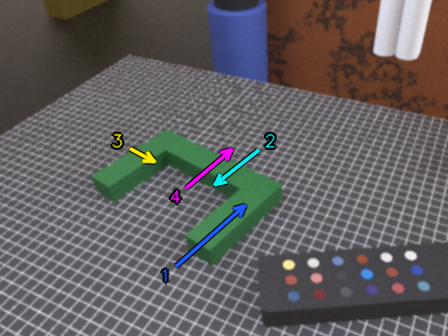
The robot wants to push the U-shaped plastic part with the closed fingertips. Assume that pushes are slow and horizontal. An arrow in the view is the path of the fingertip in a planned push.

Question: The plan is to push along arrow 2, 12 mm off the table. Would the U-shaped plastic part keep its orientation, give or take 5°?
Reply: No
